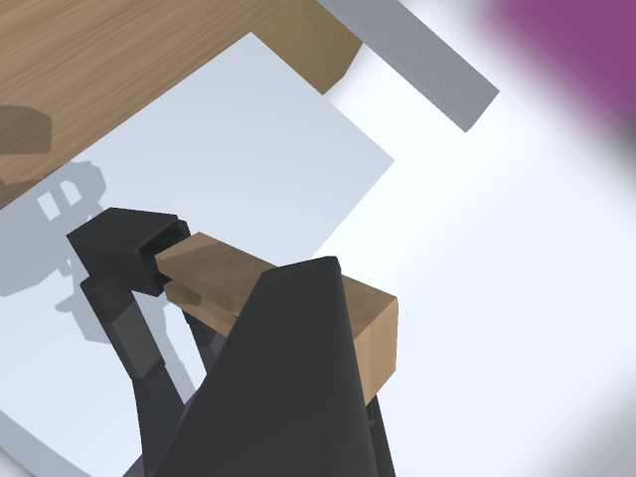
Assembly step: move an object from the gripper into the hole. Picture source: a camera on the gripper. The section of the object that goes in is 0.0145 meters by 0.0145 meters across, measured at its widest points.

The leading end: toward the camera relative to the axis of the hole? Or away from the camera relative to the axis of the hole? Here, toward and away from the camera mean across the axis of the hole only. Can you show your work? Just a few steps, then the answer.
Leading end at [181, 264], hole at [168, 255]
Gap along the axis ≈ 8.1 mm
Pushed straight in, it lands at [161, 260]
Its miss has a component of 4.9 px toward the camera
Scale that way ≈ 2.75 px/mm
Offset = 4.9 / 2.75 = 1.8 mm
Answer: toward
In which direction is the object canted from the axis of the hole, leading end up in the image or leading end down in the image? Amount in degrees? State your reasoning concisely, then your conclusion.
Leading end at [181, 264]
50 mm back along its center line: [325, 341]
If it were straight, that would be at [342, 297]
The difference has a component of 46.5 px down in the image
At about 4.79 px/mm, that's 46.5 / 4.79 = 9.7 mm
Its tail end leans asin(9.7 / 50) = 11° that way, so its leading end points up in the image
Answer: up, 11 degrees
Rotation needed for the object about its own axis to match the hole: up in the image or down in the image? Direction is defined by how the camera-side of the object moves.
down
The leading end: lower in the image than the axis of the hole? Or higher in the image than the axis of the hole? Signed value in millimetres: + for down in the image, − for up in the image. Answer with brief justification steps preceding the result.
Leading end at [181, 264], hole at [168, 255]
Gap along the axis ≈ 8.1 mm
Pushed straight in, it lands at [161, 260]
Its miss has a component of 6.0 px down in the image
Scale that way ≈ 3.52 px/mm
Offset = 6.0 / 3.52 = 1.7 mm
Answer: 1.7
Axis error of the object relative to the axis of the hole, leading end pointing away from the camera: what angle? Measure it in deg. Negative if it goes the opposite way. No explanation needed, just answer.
2
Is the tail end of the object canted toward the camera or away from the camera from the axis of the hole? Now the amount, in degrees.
toward, 2 degrees
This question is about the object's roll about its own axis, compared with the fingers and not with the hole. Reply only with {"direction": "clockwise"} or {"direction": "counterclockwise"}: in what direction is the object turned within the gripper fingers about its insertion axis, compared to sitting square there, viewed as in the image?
{"direction": "clockwise"}
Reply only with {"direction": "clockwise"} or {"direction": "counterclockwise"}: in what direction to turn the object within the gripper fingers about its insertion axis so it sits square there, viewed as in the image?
{"direction": "counterclockwise"}
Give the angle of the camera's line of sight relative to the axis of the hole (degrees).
41 degrees
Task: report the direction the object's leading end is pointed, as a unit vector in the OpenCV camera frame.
[-0.76, -0.28, 0.59]
